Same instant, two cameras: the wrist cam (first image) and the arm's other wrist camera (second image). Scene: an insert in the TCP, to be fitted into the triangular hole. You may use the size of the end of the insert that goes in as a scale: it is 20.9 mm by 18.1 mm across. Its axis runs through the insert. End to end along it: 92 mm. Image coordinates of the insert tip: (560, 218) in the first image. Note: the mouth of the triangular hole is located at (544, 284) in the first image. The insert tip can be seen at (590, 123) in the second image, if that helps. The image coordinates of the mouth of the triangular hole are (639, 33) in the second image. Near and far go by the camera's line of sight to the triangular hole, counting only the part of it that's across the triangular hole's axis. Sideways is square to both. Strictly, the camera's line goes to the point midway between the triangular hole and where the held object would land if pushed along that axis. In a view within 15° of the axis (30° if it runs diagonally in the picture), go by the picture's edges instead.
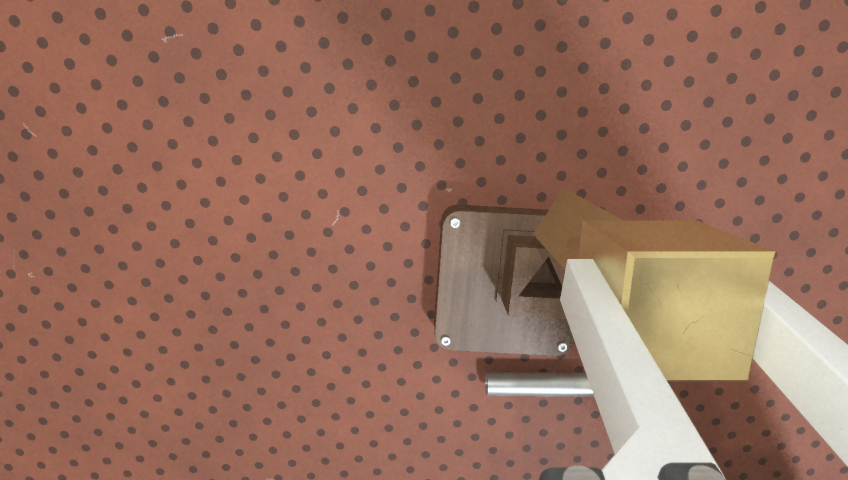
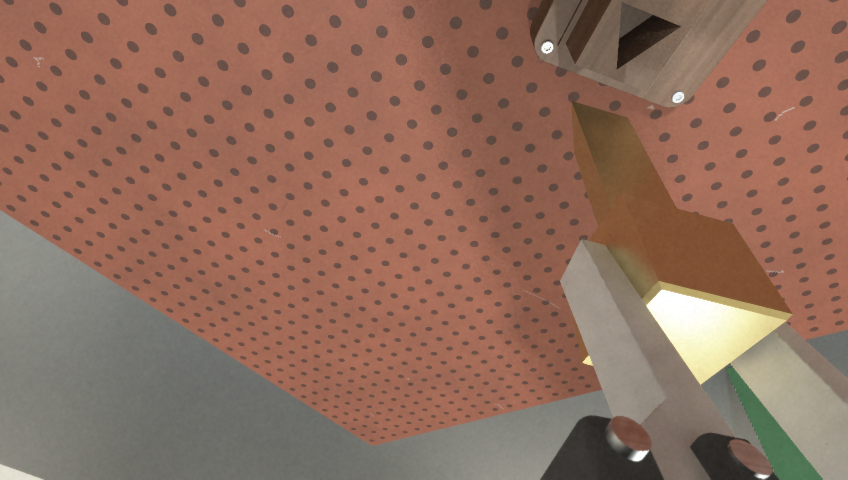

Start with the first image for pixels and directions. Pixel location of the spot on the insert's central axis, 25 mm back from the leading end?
(581, 234)
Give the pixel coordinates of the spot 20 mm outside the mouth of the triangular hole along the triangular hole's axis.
(558, 303)
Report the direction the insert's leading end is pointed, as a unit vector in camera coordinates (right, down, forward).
[0.00, -0.27, 0.96]
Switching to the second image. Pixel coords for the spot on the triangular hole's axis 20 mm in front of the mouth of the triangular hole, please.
(659, 58)
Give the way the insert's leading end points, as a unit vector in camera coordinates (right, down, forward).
[0.06, -0.68, 0.73]
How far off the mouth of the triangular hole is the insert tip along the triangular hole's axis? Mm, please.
6.4 mm
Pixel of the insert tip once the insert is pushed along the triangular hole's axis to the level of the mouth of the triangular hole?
(586, 114)
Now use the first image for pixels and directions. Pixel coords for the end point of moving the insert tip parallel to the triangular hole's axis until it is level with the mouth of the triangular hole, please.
(555, 214)
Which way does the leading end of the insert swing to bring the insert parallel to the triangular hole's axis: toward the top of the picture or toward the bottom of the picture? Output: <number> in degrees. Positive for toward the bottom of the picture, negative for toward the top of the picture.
0
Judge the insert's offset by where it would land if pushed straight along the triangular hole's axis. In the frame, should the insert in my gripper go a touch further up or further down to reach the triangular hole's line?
down
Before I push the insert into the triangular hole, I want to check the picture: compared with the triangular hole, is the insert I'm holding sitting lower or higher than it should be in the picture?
higher
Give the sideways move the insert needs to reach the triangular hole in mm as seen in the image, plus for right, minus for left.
-2.3 mm
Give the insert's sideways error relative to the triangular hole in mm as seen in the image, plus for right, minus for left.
+2.3 mm
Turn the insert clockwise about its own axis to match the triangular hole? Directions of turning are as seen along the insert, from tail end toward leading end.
Yes
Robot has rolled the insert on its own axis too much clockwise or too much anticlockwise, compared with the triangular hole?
anticlockwise
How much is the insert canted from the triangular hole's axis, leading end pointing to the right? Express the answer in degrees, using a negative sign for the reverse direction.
0
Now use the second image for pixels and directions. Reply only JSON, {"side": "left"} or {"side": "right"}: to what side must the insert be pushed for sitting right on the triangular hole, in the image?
{"side": "right"}
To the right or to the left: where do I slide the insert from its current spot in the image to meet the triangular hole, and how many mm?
To the right, 25.5 mm
